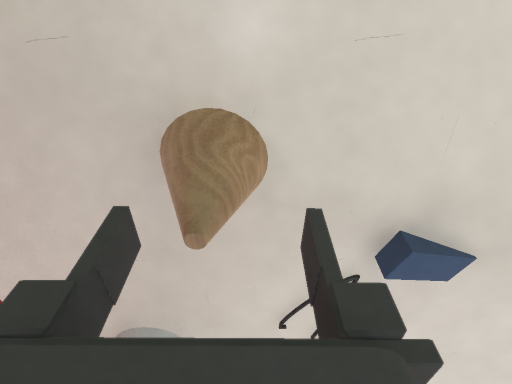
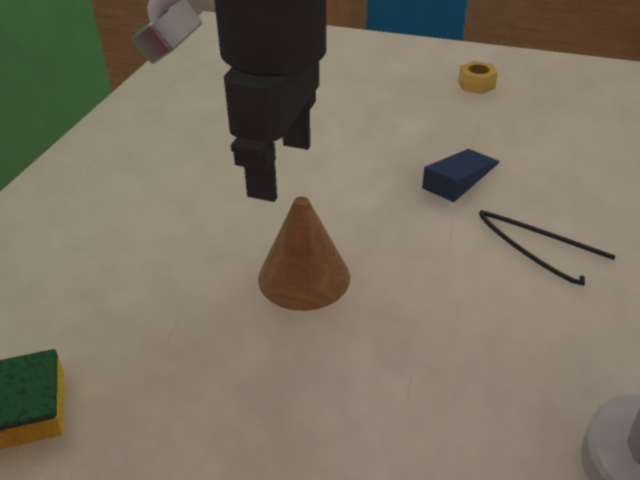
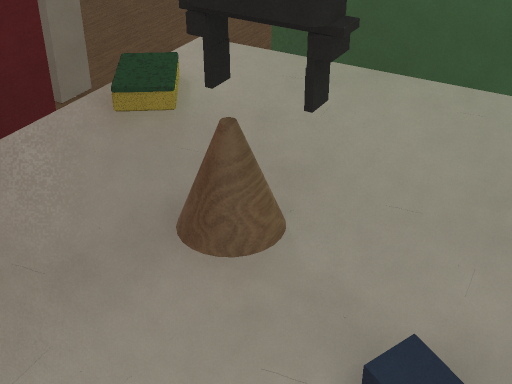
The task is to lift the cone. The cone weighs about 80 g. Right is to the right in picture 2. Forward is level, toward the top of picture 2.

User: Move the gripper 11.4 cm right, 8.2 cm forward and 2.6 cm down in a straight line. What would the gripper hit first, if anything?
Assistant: Nothing
